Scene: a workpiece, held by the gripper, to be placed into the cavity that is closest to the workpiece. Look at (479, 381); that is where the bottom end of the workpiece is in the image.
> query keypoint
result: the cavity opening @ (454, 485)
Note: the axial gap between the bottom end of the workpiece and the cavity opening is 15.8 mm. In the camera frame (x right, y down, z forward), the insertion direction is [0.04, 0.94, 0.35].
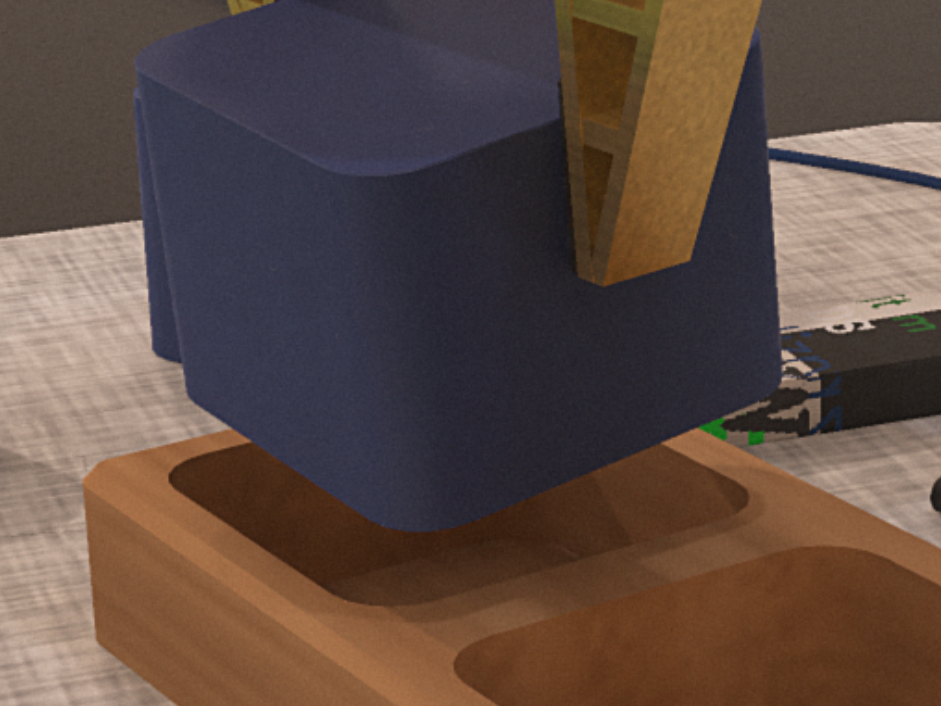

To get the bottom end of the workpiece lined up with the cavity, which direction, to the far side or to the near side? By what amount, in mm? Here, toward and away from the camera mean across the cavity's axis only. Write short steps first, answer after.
Lower end at (479, 381), cavity at (454, 485)
Gap along the axis ≈ 15.8 mm
Pushed straight in, it lands at (484, 507)
Its miss has a component of 22.9 px to the near side
Scale that way ≈ 3.16 px/mm
Offset = 22.9 / 3.16 = 7.2 mm
So: Far side, 7.2 mm
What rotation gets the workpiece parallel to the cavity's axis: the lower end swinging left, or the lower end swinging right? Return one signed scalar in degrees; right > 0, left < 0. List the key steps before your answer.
Lower end at (479, 381)
30 mm back along its center line: (452, 144)
If it were straight, that would be at (470, 133)
The difference has a component of 17.7 px left
At about 8.85 px/mm, that's 17.7 / 8.85 = 2.0 mm
Its top leans asin(2.0 / 30) = 4° that way, so its lower end points right
So: -4
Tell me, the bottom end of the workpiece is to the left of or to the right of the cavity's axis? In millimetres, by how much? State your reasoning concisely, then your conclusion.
Lower end at (479, 381), cavity at (454, 485)
Gap along the axis ≈ 15.8 mm
Pushed straight in, it lands at (484, 507)
Its miss has a component of 29.4 px right
Scale that way ≈ 8.38 px/mm
Offset = 29.4 / 8.38 = 3.5 mm
So: Right, 3.5 mm
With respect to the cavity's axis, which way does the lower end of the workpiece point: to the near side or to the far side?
Far side
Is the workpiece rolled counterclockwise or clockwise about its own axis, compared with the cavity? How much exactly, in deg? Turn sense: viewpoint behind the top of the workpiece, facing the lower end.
Counterclockwise, 2 degrees
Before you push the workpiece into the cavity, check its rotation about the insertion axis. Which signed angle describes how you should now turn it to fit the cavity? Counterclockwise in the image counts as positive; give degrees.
-2°
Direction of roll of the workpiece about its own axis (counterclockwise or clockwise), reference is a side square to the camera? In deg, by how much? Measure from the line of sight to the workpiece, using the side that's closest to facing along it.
Counterclockwise, 31 degrees
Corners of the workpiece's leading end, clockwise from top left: (161, 382), (537, 241), (812, 380), (410, 549)
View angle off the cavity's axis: 68 degrees
